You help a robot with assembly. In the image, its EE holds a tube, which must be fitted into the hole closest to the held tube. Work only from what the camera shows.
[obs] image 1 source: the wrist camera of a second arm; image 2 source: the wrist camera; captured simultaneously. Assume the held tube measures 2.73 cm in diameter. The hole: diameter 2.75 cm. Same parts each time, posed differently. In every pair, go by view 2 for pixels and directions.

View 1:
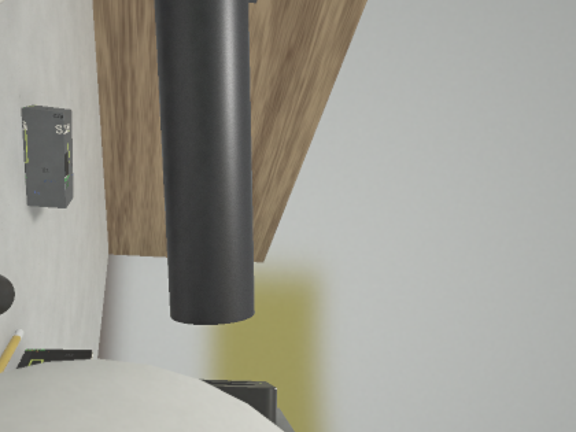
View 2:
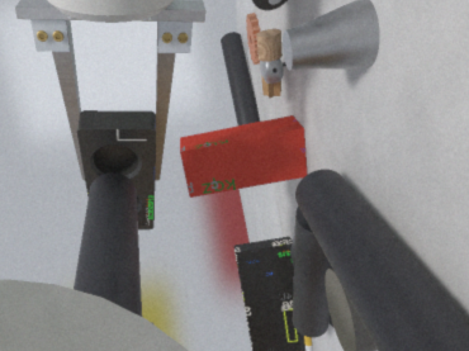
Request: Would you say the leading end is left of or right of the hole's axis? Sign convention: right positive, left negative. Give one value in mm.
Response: -1
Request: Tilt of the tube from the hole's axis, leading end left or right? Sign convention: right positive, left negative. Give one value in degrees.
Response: 0
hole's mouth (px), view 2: [116, 163]
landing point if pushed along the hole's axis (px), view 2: [114, 166]
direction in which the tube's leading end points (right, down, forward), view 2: [-0.08, -0.48, 0.87]

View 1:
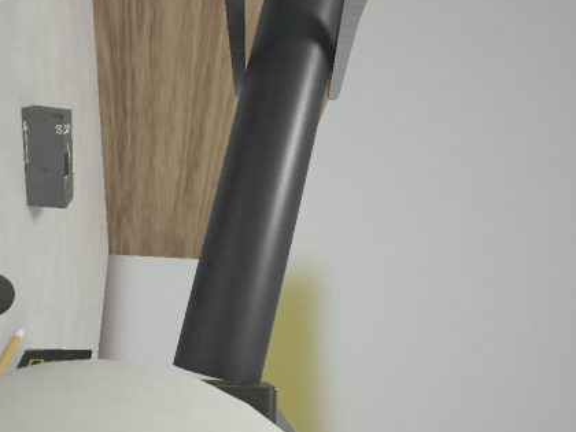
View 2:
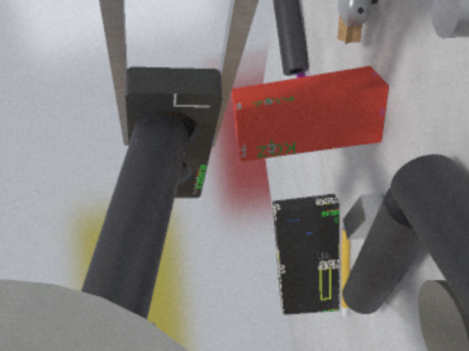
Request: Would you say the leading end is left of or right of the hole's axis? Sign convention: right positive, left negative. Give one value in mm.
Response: -3
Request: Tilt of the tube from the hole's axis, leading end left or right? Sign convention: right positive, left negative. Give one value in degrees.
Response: 11
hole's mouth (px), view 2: [168, 131]
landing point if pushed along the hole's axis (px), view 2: [161, 128]
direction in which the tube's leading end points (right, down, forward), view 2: [0.20, -0.81, 0.54]
